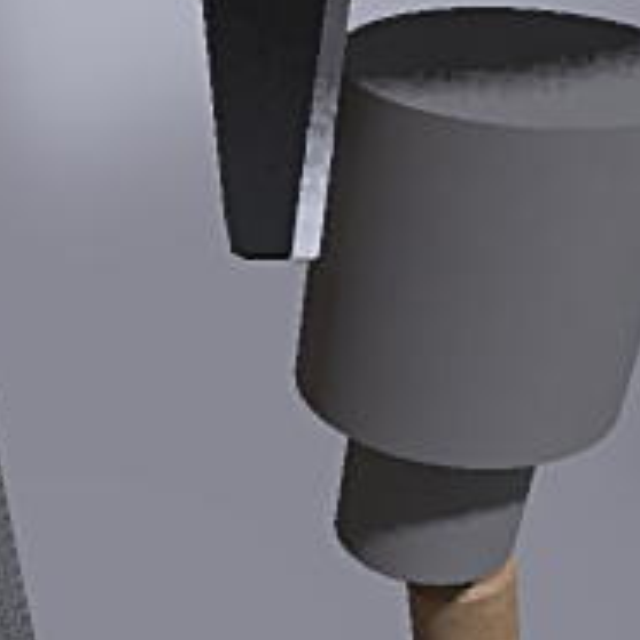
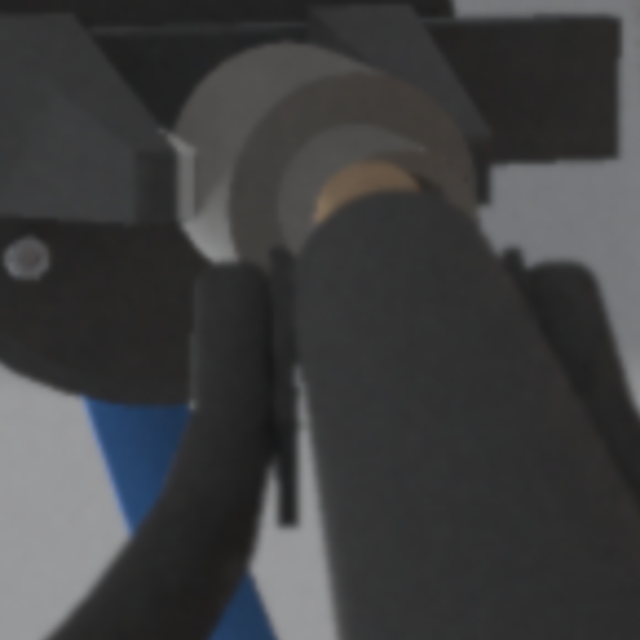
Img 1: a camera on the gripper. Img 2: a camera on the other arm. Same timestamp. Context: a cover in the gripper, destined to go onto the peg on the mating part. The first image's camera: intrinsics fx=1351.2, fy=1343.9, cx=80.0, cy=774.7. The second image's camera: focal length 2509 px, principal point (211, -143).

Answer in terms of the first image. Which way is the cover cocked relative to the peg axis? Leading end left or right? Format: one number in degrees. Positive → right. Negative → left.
-15
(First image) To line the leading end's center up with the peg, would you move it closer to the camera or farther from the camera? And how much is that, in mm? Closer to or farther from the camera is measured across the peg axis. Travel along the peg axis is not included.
Farther, 2.7 mm
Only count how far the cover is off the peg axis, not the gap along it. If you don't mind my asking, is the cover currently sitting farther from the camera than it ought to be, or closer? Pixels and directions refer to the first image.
closer
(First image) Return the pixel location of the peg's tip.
(459, 561)
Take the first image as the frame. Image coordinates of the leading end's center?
(422, 535)
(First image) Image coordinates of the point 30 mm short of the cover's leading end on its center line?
(508, 132)
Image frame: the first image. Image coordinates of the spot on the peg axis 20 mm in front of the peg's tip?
(441, 338)
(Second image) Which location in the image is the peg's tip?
(370, 214)
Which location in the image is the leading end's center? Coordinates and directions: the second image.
(402, 231)
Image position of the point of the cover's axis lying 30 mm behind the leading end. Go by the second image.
(297, 170)
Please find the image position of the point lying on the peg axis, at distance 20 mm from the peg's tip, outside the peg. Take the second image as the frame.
(356, 170)
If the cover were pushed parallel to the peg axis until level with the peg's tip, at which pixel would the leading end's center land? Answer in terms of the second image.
(407, 243)
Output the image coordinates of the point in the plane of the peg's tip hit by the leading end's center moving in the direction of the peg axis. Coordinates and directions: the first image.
(428, 586)
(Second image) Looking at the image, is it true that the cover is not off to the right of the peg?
No
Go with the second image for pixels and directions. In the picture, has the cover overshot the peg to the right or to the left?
It has overshot to the right.
